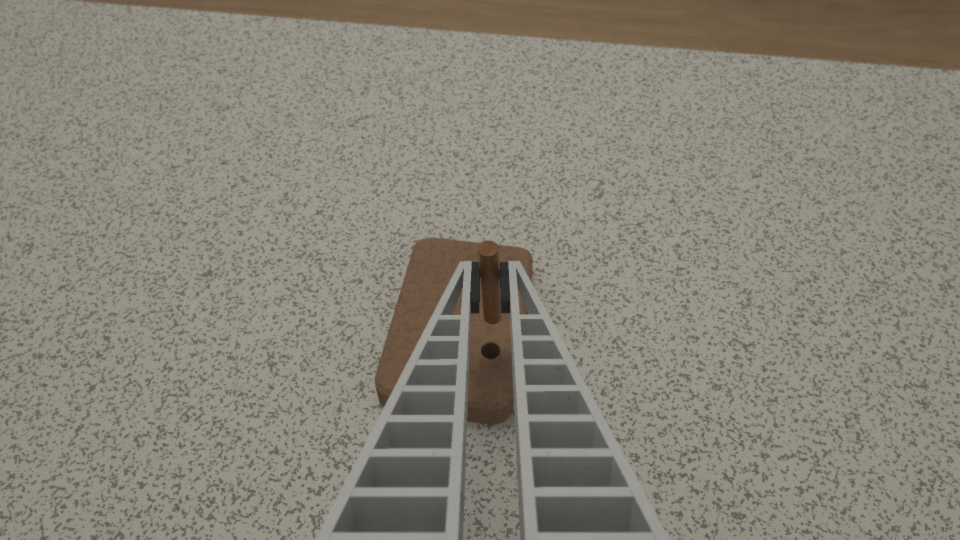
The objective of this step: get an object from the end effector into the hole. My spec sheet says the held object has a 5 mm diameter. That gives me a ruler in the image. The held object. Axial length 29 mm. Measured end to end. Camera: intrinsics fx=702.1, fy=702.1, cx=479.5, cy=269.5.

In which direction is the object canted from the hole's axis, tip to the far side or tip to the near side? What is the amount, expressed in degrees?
2 degrees to the far side
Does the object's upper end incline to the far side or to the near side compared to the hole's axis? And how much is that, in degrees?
2 degrees to the near side
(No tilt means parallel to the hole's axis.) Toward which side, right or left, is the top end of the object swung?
left
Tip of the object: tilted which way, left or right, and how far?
2° to the right
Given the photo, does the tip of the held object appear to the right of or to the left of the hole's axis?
right
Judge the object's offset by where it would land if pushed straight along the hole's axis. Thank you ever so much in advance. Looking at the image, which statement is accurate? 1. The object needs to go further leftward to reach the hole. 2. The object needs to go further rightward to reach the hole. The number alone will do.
1
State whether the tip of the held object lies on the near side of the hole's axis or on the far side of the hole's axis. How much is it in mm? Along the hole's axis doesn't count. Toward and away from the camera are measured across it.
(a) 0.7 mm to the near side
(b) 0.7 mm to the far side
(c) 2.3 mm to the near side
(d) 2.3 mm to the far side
b
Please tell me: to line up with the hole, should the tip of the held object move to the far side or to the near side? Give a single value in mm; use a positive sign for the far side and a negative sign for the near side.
-0.7
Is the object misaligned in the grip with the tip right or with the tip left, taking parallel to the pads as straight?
right
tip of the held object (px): [492, 316]
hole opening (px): [490, 350]
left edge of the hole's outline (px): [481, 350]
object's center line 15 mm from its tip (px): [490, 283]
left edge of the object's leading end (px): [483, 316]
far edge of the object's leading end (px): [492, 309]
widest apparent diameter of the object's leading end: 18 px
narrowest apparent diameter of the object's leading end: 15 px
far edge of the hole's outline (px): [490, 342]
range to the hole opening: 20.4 cm
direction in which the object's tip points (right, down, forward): [0.05, 0.63, 0.78]
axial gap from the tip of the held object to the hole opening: 15.2 mm
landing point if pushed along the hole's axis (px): [492, 348]
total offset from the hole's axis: 1.0 mm
